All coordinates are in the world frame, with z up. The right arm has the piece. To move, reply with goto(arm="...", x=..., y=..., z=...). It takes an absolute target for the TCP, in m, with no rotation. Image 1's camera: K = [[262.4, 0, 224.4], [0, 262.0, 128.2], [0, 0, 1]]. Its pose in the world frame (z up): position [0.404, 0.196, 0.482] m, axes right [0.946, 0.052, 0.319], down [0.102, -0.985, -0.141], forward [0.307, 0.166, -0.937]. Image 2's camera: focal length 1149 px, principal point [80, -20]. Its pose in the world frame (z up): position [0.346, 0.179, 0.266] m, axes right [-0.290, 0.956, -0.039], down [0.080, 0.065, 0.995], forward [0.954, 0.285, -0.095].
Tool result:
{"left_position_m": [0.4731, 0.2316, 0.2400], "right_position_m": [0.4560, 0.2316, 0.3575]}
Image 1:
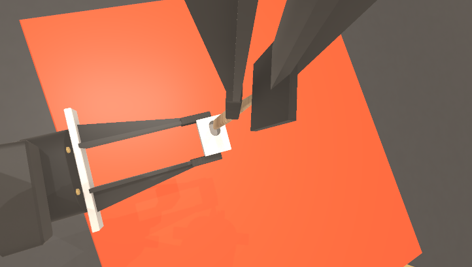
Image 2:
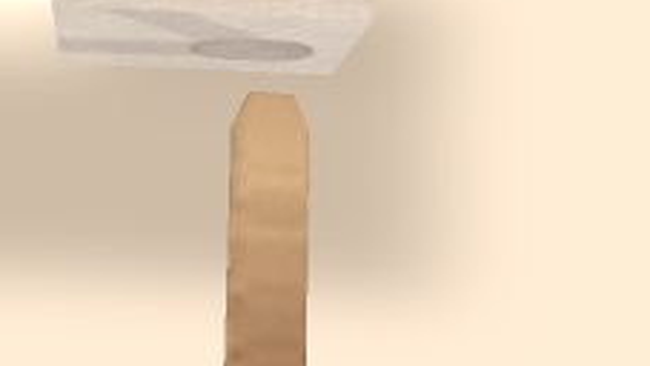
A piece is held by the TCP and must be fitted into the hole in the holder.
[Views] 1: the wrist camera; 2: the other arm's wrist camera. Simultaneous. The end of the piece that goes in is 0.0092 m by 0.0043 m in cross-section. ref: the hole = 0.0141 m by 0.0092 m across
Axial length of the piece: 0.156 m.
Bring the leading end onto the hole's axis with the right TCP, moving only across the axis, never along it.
goto(arm="right", x=0.4563, y=0.2293, z=0.3574)

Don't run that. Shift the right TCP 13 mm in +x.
goto(arm="right", x=0.4690, y=0.2316, z=0.3575)
